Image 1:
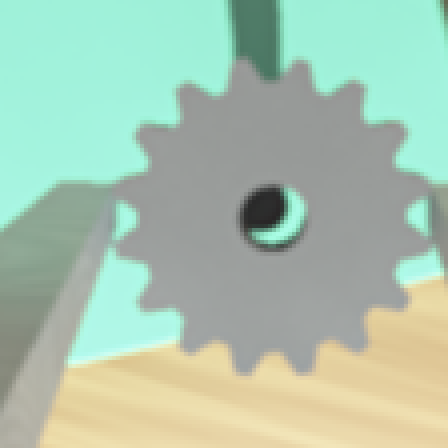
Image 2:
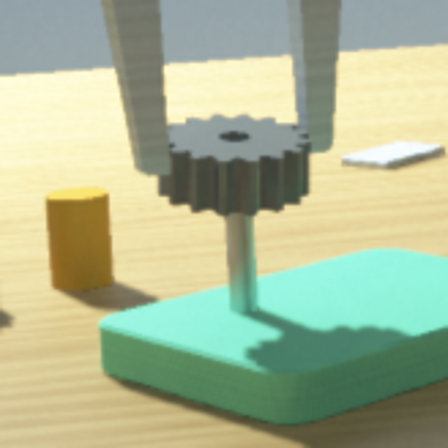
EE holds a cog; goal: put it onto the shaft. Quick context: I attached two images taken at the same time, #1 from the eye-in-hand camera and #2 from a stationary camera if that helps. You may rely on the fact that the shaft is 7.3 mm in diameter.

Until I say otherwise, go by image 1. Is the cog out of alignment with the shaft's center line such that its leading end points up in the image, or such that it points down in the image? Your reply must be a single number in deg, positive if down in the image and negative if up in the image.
10

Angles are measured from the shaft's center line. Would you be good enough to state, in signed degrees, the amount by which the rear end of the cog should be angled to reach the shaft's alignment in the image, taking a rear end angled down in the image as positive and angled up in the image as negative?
+10°
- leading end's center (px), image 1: (272, 210)
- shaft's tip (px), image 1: (261, 206)
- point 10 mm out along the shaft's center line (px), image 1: (261, 226)
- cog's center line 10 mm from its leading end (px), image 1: (272, 216)
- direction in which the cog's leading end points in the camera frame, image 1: [0.00, 0.07, 1.00]
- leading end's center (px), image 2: (233, 189)
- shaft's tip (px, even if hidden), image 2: (238, 202)
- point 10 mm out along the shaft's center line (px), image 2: (235, 162)
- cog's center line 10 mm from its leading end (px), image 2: (233, 151)
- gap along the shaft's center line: 3.5 mm
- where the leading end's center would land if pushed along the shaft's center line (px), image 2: (234, 203)
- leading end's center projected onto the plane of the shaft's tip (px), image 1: (272, 203)

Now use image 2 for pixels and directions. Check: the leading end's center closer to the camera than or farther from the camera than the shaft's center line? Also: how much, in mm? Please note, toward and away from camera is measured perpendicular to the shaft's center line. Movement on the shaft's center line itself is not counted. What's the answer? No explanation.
0.9 mm closer

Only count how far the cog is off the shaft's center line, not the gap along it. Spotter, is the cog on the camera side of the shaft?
Yes
